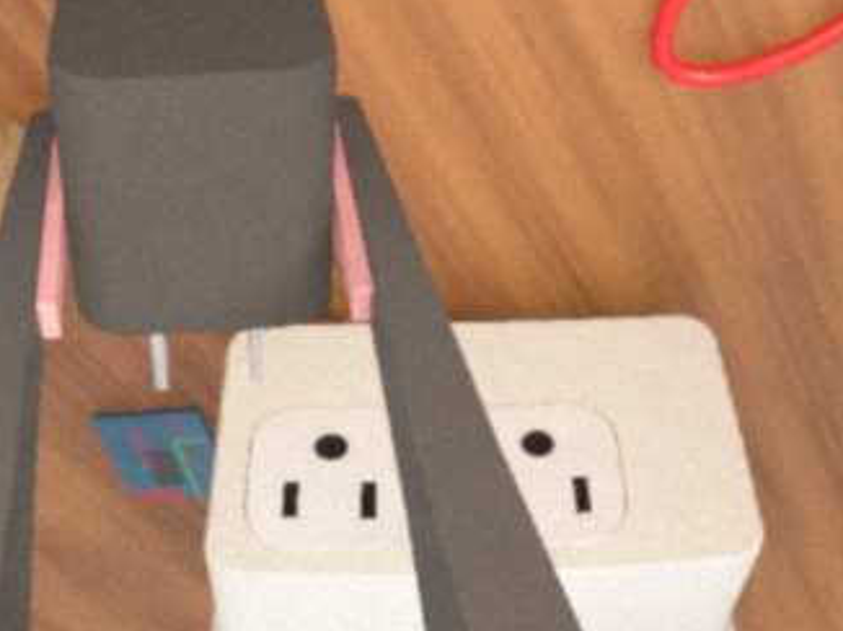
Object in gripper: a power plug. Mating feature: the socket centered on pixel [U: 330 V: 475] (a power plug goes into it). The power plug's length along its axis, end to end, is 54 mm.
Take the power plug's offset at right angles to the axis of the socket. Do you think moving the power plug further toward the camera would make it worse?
Yes
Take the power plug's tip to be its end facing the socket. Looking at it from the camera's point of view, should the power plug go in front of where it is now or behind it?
behind
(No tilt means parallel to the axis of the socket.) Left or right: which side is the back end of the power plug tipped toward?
Right
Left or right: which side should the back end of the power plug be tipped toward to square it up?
Left
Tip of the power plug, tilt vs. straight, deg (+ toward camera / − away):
5.2°
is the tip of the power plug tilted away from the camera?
no
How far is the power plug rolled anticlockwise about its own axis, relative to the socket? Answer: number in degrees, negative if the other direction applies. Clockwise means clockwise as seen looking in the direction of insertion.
8.3
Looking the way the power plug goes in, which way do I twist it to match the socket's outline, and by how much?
Clockwise, 8.3°
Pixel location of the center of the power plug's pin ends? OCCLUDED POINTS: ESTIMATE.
x=207, y=347
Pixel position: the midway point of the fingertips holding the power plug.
x=194, y=114
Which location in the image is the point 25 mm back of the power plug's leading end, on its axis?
x=199, y=202
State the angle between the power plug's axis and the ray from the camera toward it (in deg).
47.0
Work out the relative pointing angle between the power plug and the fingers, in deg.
93.1
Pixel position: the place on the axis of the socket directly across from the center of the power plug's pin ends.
x=323, y=309
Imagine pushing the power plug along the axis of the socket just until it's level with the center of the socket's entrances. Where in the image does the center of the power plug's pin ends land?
x=231, y=509
